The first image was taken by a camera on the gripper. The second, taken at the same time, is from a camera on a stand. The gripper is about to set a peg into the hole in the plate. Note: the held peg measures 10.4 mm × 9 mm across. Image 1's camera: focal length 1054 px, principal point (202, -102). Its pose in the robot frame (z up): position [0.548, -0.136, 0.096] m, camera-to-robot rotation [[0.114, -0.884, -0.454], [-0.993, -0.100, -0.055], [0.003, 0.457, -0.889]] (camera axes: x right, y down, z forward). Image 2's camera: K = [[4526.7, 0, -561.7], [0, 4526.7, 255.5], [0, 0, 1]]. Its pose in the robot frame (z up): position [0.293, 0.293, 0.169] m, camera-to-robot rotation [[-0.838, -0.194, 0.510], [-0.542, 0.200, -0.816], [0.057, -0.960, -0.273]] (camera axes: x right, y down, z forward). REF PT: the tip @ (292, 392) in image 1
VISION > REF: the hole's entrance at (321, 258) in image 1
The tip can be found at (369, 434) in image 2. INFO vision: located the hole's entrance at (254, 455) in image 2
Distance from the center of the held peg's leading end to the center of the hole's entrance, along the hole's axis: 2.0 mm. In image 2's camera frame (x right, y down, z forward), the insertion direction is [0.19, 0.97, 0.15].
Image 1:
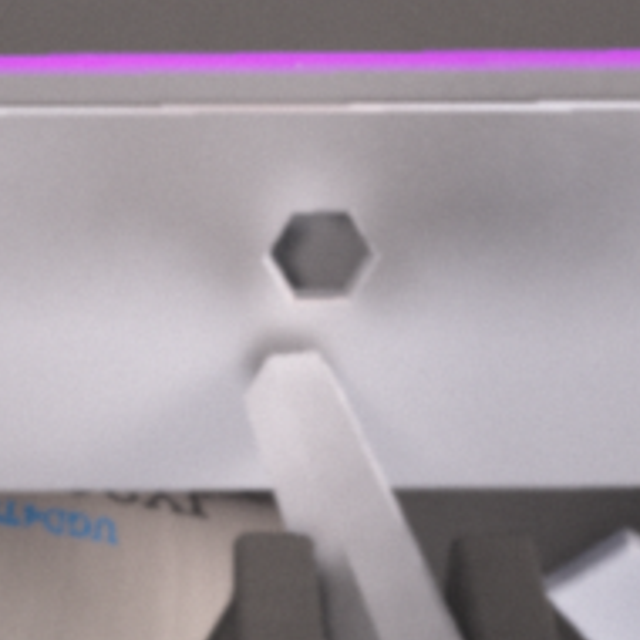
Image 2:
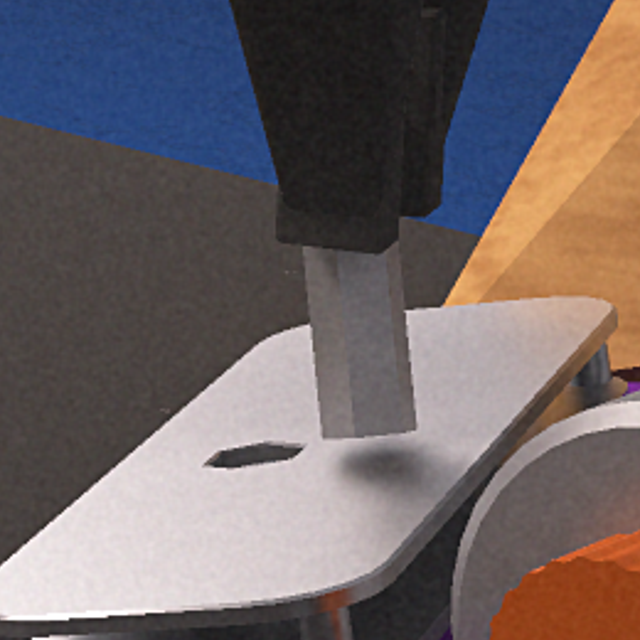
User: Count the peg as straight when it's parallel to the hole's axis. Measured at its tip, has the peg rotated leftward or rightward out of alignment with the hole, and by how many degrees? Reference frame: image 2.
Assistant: Leftward, 3.5°
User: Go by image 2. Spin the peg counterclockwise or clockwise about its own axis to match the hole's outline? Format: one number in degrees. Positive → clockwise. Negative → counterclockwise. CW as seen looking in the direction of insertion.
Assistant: -1.0
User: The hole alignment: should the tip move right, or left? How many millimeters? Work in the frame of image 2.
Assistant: 12.5 mm left
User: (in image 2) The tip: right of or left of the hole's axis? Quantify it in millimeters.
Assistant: 12.5 mm right
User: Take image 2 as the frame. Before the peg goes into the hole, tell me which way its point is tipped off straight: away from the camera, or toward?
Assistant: Toward
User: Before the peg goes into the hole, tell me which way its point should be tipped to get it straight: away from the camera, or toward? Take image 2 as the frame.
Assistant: Away
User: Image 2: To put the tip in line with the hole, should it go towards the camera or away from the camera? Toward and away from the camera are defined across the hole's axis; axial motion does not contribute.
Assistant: away
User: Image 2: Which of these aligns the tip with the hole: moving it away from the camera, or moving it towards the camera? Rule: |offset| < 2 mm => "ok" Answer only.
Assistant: away
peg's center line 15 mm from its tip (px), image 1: (336, 501)
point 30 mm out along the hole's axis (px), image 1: (365, 472)
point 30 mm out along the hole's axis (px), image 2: (210, 190)
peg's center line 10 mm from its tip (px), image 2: (360, 342)
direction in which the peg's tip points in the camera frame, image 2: [0.10, 0.99, 0.00]
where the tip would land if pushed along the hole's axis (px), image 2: (372, 452)
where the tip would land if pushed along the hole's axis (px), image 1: (290, 380)
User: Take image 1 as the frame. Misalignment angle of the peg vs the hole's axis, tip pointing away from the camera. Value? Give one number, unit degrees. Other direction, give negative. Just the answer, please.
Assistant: -2.1
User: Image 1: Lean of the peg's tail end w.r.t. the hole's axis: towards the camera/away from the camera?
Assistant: away
